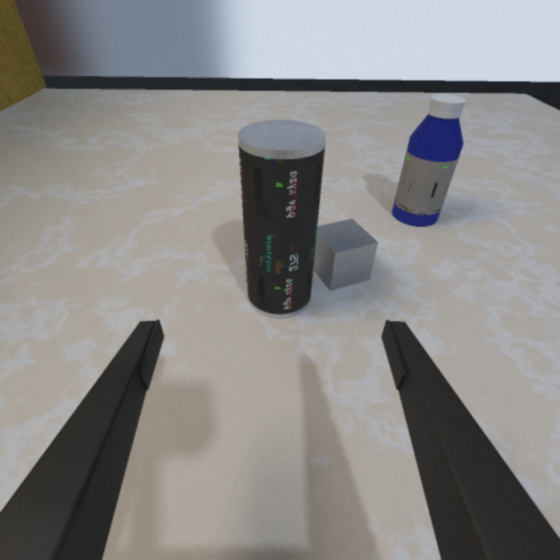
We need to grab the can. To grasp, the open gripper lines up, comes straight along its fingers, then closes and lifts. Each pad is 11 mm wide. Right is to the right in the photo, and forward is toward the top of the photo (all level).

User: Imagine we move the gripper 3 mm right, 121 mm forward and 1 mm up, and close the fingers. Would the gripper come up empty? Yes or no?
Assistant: No

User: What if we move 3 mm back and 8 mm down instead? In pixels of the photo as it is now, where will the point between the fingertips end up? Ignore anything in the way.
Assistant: [273, 345]

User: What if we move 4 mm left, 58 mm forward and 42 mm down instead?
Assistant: [268, 302]
